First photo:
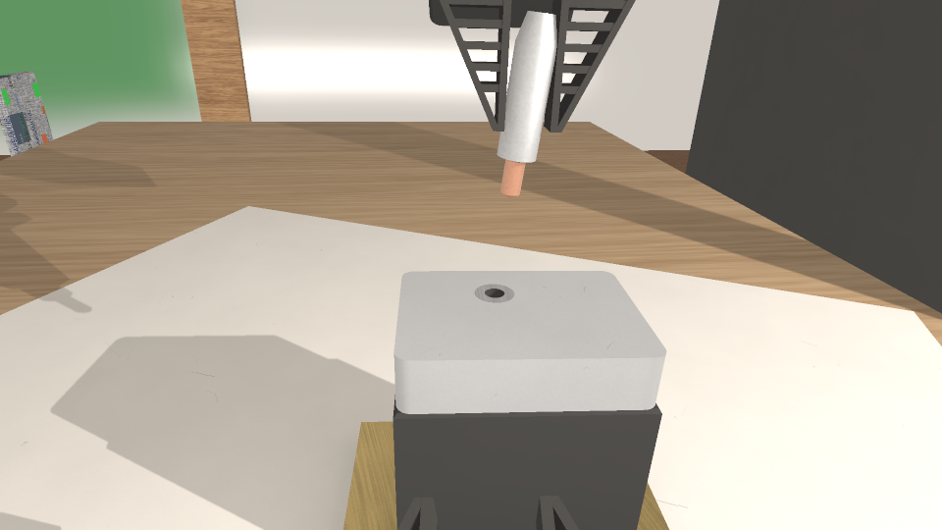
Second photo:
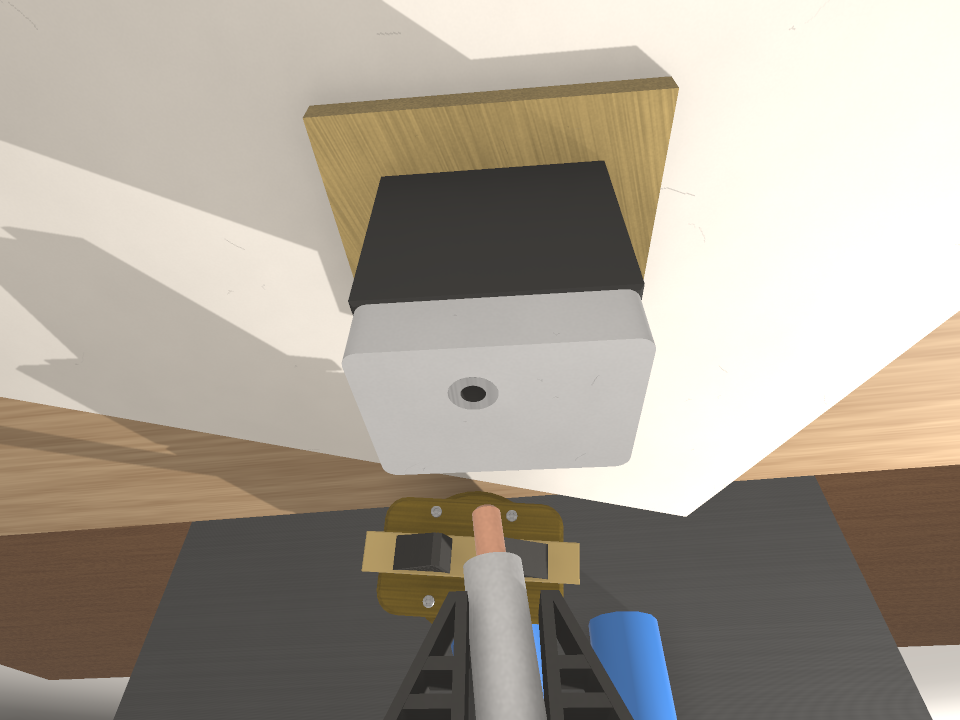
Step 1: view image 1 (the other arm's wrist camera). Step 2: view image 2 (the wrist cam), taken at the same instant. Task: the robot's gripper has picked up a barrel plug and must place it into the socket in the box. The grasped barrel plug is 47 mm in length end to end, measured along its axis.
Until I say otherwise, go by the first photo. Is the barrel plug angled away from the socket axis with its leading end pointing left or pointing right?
left

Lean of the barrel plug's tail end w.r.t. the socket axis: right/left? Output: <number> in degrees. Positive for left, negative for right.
-6

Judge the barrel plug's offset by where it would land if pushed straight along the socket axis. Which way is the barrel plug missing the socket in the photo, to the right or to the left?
It's missing it to the right.

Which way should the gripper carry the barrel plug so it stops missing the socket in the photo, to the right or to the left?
It should carry it to the left.

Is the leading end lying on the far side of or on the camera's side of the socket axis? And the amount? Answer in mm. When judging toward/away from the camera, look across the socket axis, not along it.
far side, 1.5 mm
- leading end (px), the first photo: (509, 195)
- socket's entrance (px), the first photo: (494, 293)
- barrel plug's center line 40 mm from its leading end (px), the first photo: (536, 43)
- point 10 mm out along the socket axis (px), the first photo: (496, 263)
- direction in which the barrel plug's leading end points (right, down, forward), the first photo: [-0.13, 0.90, 0.42]
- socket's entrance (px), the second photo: (473, 393)
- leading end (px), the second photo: (485, 509)
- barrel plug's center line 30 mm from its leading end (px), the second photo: (506, 683)
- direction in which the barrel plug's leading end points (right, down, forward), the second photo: [-0.11, -0.73, 0.67]
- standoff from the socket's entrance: 30.3 mm
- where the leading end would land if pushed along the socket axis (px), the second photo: (485, 390)
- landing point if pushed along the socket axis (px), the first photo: (503, 291)

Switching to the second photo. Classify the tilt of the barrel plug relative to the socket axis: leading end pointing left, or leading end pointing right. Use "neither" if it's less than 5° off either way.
left
